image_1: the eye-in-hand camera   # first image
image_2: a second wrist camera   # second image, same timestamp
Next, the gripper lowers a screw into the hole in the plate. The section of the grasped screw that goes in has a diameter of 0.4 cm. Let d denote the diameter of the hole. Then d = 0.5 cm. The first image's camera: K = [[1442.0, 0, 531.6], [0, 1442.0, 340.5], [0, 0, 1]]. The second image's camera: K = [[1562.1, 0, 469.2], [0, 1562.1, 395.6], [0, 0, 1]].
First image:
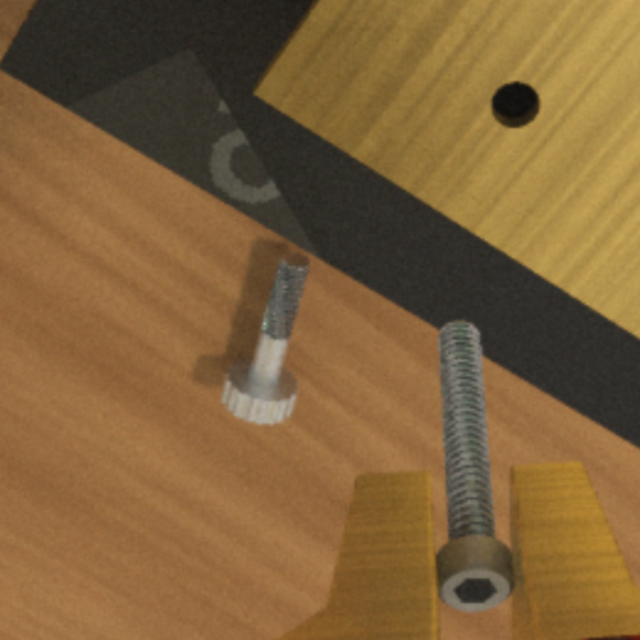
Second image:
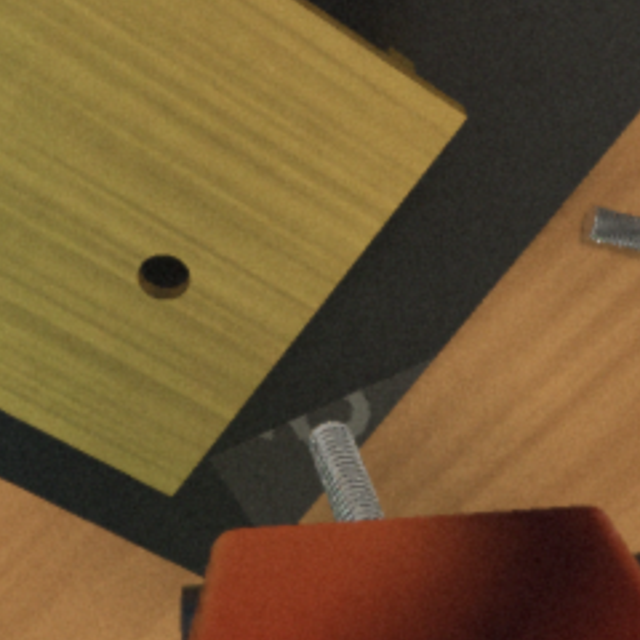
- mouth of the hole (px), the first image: (515, 105)
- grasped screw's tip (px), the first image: (458, 335)
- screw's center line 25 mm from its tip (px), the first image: (472, 544)
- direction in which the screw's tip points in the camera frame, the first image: [-0.08, -0.68, 0.73]
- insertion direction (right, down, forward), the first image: [-0.10, -0.54, 0.84]
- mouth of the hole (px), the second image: (164, 277)
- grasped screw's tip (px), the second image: (329, 438)
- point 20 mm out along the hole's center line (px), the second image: (147, 389)
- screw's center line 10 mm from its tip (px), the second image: (354, 505)
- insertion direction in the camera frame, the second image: [-0.10, -0.54, 0.84]
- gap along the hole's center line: 18.7 mm
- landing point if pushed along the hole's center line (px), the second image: (325, 332)
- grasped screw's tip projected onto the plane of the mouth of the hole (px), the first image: (449, 240)

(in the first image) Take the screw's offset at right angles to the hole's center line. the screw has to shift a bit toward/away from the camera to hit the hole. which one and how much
toward, 14.0 mm

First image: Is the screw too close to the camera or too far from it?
Too far

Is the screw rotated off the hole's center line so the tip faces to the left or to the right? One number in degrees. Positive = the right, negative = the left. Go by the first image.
+2

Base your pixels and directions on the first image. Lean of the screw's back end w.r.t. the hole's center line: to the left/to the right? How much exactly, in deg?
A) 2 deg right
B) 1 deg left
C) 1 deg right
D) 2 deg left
D

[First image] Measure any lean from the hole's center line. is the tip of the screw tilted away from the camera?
no

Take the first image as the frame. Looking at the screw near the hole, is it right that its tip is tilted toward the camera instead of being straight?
Yes

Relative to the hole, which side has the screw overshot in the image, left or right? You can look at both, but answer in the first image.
Left
